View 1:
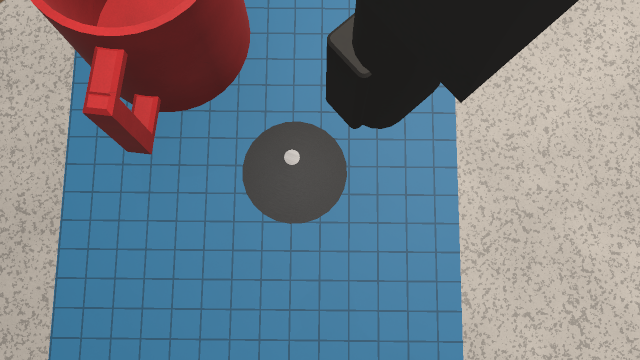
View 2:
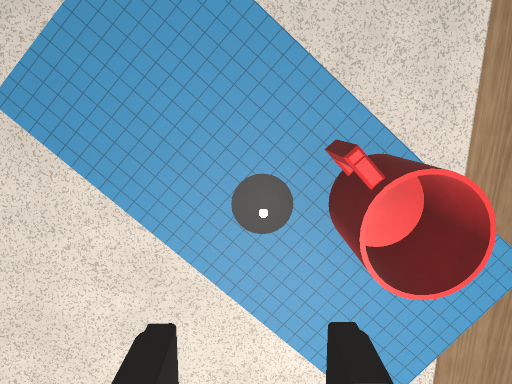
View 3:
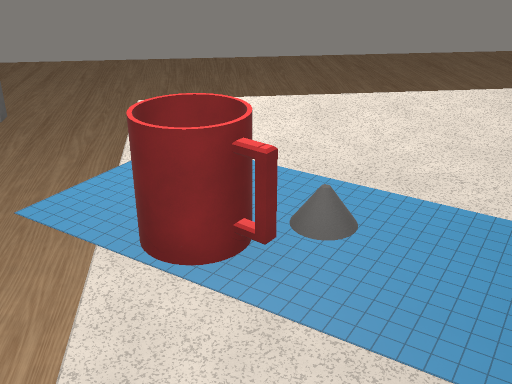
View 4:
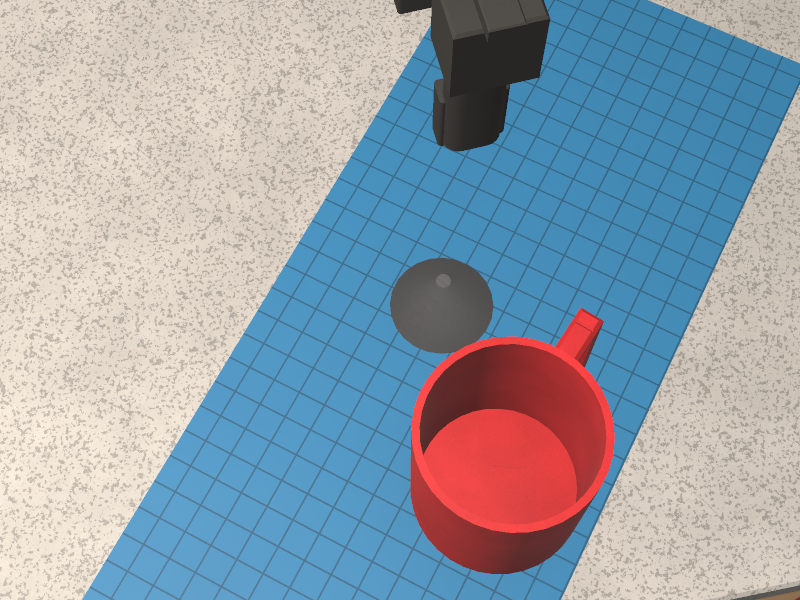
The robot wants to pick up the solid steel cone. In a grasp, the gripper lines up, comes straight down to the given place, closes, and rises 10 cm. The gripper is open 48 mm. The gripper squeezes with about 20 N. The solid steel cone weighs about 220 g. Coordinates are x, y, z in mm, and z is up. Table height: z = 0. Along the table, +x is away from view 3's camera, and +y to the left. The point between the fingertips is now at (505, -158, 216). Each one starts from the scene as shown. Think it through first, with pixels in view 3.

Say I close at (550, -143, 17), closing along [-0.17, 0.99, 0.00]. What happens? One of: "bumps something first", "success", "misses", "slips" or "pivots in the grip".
Open fingertips: (283, 181) and (337, 177)
Their height above the table: 17 mm
Way in: clear.
Between the pads: nothing. They close 23 mm to the side of it.
Answer: misses

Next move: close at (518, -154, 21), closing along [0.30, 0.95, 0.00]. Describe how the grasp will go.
Open fingertips: (299, 186) and (358, 193)
Their height above the table: 21 mm
Way in: clear.
The fingers overlap it by 7 mm from their tips.
They meet a corner or a slope.
That's too steep for friction to hold.
Answer: It slips out of the fingers as they lift.
